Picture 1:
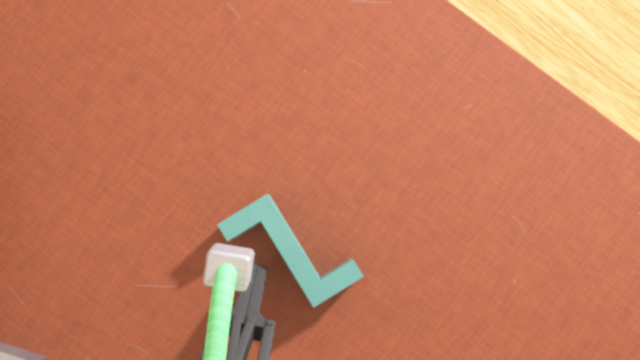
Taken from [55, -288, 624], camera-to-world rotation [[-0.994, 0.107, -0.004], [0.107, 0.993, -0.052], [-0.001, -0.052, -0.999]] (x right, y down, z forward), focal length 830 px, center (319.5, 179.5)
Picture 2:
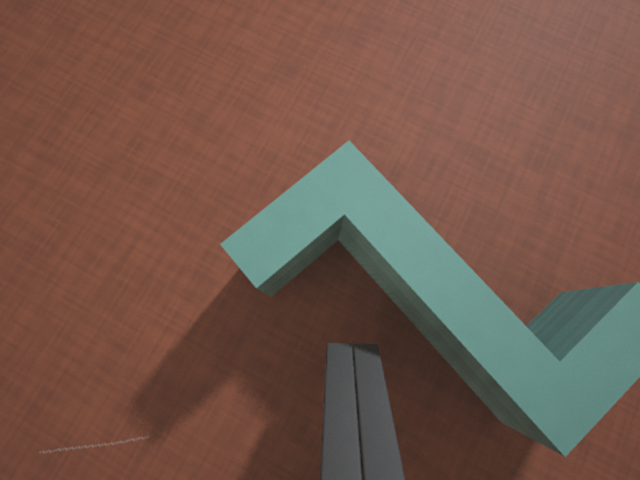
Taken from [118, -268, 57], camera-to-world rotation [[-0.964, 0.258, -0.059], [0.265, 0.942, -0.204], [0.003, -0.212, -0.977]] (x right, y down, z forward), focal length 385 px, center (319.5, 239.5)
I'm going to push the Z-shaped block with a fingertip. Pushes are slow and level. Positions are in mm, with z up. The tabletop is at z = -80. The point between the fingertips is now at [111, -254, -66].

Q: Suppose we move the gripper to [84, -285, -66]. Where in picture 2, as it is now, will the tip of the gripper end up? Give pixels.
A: [404, 243]

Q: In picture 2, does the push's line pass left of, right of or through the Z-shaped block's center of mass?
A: Left of it

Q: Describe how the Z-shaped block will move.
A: It slides, and turns clockwise by about 20° (seen from above).

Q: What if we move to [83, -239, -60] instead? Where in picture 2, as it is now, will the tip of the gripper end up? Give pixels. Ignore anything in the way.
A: [461, 392]
